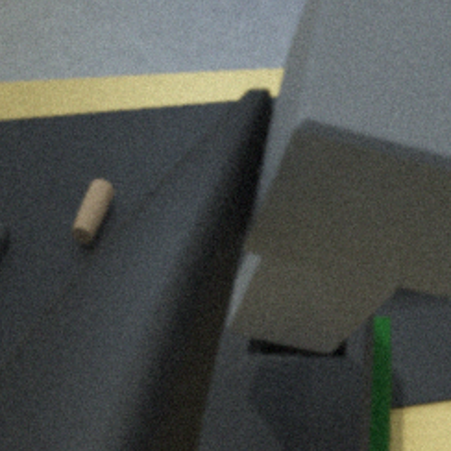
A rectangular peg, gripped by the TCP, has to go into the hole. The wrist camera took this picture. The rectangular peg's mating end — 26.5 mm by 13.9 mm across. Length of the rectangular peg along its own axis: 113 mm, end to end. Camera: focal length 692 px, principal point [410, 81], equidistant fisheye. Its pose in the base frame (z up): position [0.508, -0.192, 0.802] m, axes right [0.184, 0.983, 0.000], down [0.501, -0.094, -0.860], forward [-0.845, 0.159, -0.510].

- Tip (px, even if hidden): [281, 318]
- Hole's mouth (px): [298, 335]
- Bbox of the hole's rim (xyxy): [246, 313, 349, 357]
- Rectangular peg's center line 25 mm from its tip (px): [303, 287]
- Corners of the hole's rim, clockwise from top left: [254, 313], [349, 316], [345, 357], [246, 353]
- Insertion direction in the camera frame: [0.00, 0.86, 0.51]
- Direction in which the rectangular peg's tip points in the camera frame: [-0.35, 0.58, 0.74]
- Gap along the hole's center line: 17 mm
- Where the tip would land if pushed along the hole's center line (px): [290, 358]
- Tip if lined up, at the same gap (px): [291, 294]
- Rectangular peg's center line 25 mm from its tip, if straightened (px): [268, 249]
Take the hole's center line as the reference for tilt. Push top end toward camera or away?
away
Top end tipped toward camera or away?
toward
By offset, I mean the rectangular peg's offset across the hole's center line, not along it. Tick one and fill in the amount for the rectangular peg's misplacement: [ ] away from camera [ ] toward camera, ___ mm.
Toward camera, 8 mm
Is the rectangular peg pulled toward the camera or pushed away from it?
pulled
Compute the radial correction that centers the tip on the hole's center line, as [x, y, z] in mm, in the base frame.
[-8.1, 2.9, 0.0]
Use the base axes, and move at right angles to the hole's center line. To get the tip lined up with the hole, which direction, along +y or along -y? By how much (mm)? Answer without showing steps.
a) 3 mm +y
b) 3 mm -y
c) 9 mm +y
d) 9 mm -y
a
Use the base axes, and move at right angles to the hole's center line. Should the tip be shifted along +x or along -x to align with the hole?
-x
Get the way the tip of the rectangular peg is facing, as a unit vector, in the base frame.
[-0.40, -0.28, -0.87]
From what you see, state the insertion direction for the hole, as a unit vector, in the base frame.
[0.00, 0.00, -1.00]
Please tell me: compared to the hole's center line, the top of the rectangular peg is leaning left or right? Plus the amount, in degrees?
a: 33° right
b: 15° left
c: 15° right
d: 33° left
c
